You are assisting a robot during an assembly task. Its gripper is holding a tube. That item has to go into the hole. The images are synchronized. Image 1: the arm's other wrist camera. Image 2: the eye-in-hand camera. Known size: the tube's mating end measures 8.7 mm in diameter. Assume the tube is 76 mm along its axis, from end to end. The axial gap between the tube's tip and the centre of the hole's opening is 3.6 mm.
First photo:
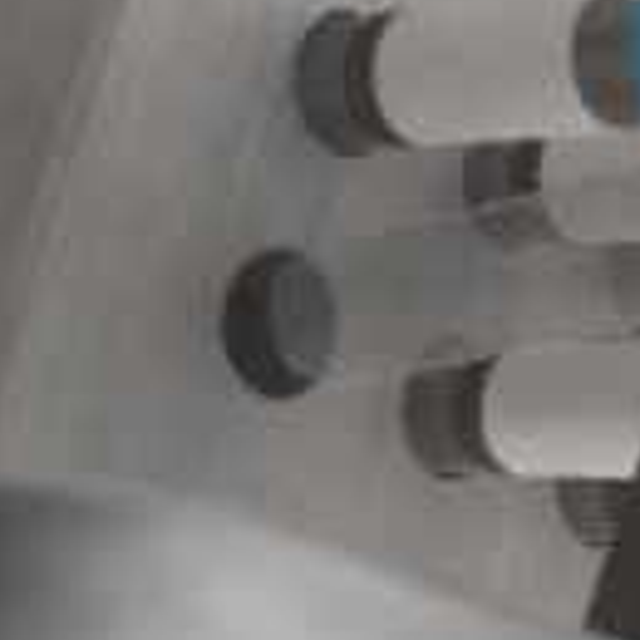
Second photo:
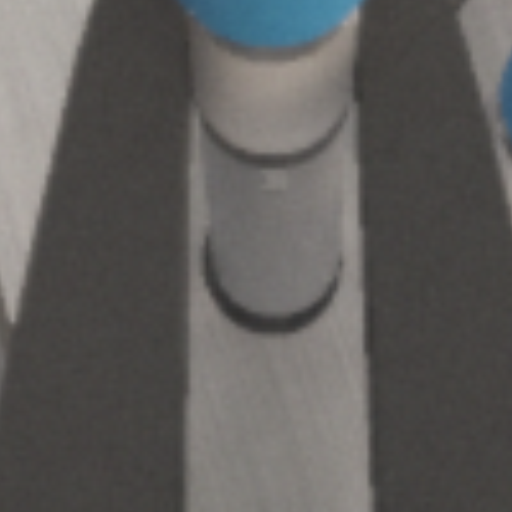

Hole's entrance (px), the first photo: (280, 323)
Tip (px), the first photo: (319, 319)
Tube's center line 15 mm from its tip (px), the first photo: (490, 280)
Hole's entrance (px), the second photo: (272, 261)
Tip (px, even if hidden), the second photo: (275, 252)
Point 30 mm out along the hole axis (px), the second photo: (334, 180)
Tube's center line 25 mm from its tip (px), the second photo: (273, 151)
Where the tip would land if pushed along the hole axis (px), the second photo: (268, 261)
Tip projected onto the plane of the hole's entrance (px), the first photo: (278, 320)
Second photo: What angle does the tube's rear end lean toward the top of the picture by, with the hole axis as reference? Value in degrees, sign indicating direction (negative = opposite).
4
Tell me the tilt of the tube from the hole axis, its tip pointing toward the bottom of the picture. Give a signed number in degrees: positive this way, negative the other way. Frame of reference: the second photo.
4
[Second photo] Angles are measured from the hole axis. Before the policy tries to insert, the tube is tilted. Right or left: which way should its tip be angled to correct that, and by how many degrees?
Left, 7 degrees
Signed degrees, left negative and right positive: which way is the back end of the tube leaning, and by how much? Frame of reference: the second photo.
-7°
